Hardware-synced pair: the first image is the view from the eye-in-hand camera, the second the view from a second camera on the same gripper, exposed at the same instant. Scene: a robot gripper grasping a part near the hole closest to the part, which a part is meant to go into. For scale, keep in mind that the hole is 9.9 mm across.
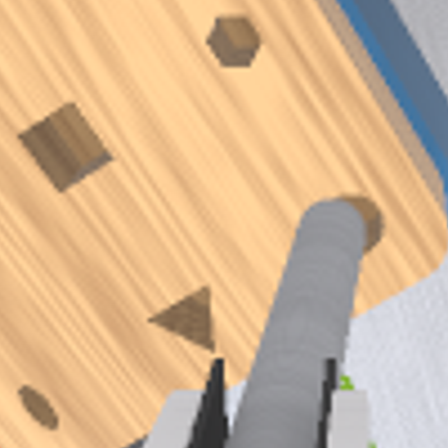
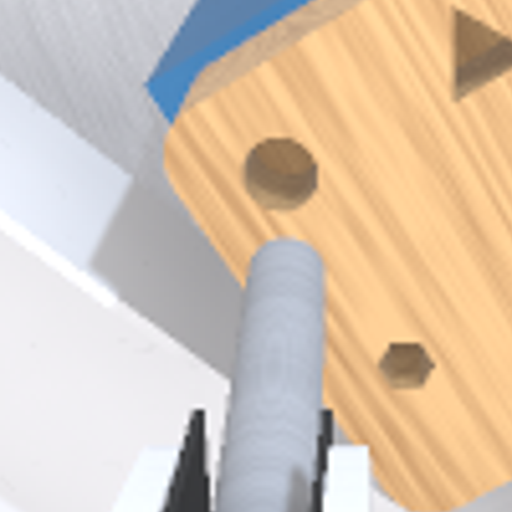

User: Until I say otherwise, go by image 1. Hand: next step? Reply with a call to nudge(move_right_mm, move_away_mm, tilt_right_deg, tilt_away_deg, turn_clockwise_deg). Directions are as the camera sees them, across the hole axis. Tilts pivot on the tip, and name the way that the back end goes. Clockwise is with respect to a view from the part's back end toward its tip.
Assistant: nudge(2.7, 5.4, 2, -1, 0)
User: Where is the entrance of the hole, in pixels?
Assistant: (351, 225)
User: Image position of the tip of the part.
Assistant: (332, 231)
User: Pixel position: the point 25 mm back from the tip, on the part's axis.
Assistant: (315, 299)
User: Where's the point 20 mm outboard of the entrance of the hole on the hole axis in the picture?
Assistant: (347, 269)
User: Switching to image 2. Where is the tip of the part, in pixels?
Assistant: (286, 274)
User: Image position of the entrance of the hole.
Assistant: (280, 175)
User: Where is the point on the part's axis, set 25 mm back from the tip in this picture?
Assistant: (279, 359)
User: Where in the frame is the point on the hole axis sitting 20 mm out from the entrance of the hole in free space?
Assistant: (268, 226)
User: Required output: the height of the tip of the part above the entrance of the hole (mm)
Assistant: 20.8
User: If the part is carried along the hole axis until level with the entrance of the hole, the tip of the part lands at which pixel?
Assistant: (297, 216)
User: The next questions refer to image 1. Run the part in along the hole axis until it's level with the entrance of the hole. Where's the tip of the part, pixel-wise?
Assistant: (337, 189)
